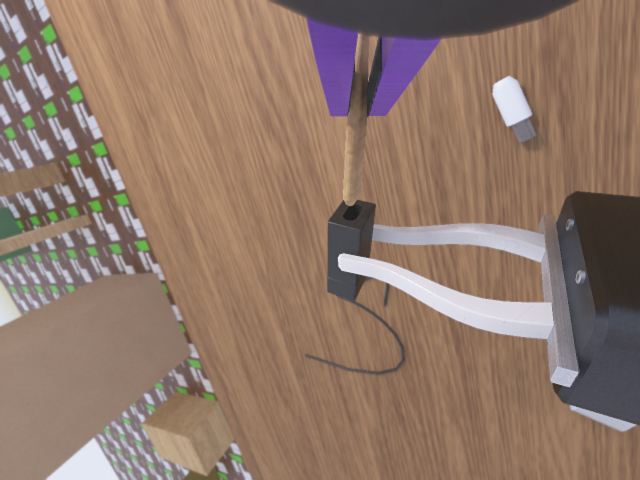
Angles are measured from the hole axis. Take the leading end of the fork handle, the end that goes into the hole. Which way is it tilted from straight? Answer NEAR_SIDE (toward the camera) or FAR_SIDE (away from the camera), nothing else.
NEAR_SIDE

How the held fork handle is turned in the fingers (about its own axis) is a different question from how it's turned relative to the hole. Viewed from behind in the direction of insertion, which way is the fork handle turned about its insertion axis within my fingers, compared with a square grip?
Clockwise

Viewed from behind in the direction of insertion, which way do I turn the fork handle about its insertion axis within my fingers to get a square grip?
Anticlockwise

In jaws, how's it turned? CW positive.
+22.3°

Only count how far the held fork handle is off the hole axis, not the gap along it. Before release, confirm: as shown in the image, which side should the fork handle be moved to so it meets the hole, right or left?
Right

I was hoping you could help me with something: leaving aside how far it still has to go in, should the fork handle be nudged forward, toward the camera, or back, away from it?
back
